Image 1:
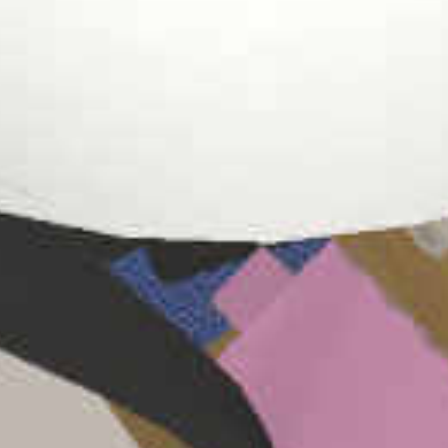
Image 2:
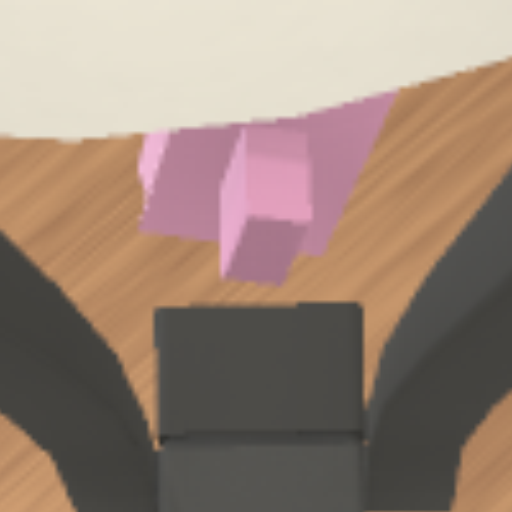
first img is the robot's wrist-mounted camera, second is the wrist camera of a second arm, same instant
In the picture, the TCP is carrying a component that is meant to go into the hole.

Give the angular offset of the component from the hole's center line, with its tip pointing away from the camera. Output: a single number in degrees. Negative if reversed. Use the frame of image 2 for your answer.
-21

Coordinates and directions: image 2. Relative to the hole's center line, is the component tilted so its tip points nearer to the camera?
yes

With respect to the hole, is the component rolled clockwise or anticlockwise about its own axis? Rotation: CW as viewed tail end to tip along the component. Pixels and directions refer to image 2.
anticlockwise
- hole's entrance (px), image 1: (224, 229)
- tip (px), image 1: (244, 278)
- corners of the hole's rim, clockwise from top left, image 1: (178, 229), (259, 201), (268, 229), (190, 256)
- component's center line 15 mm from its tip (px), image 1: (315, 355)
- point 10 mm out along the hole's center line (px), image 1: (246, 293)
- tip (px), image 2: (265, 251)
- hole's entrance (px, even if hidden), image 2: (262, 334)
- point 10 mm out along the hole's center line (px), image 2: (260, 225)
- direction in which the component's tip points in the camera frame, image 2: [0.04, 0.92, -0.40]
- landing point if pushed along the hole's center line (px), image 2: (267, 335)
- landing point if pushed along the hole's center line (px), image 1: (227, 230)
